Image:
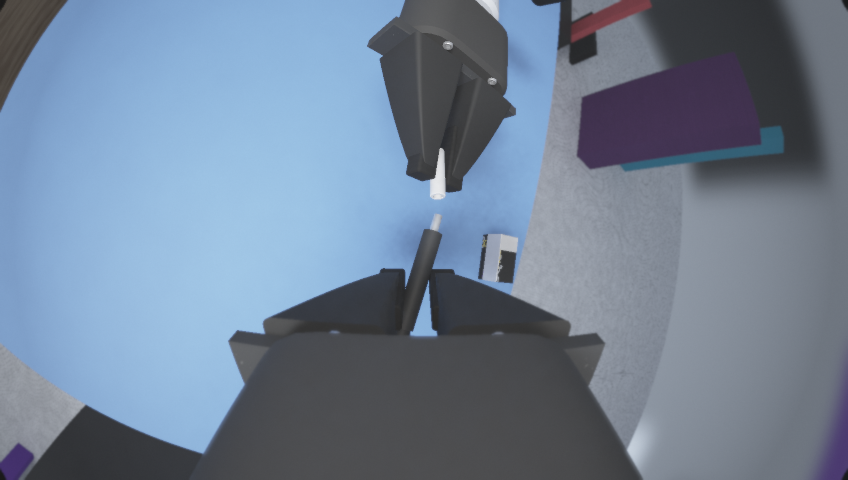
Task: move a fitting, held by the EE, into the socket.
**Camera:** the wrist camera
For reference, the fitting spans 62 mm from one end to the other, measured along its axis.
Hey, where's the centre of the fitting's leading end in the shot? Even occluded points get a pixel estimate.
(438, 215)
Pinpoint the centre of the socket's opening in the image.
(437, 196)
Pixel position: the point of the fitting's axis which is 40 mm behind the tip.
(409, 307)
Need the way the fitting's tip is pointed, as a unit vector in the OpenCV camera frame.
[0.29, -0.93, 0.21]
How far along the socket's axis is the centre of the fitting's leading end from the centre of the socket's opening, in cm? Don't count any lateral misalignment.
1.0 cm
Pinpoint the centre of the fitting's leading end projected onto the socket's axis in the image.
(438, 217)
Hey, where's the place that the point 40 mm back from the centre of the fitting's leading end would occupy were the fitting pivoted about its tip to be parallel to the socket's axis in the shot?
(439, 312)
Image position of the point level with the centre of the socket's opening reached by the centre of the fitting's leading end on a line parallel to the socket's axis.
(437, 193)
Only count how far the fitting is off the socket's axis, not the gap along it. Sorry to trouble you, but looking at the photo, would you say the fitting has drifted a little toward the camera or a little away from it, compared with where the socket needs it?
toward
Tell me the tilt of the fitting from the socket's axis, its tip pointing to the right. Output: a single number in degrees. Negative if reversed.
17
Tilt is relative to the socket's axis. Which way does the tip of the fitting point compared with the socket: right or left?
Right
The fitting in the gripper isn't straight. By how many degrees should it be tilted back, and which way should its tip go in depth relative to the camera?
4°, tip away from the camera
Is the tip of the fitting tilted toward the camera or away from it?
toward
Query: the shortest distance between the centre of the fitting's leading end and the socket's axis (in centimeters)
0.3 cm
